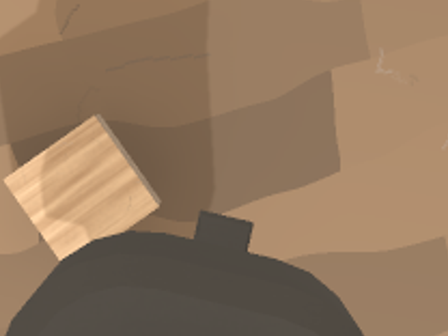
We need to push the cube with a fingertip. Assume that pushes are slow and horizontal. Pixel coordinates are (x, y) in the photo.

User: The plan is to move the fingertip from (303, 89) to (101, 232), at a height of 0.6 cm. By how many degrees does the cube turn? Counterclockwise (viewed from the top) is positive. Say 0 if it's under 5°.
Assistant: -49
